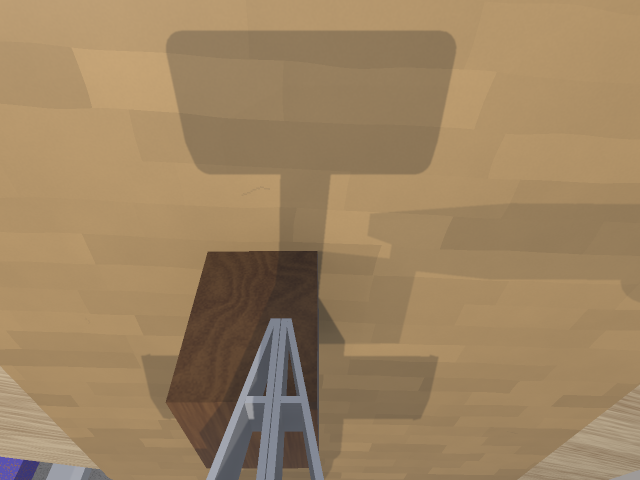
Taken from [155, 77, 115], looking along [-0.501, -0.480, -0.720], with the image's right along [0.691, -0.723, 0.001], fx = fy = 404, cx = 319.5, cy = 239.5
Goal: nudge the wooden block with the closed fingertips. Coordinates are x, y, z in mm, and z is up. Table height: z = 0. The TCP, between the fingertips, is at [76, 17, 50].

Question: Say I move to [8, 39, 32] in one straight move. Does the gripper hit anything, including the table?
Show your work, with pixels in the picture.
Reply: Path of the gripper's tip: [282, 329] to [123, 339]
Height above the table: 50 mm to 32 mm
After 24 mm, a finger hits the wooden block at [236, 402].
Answer: Yes.
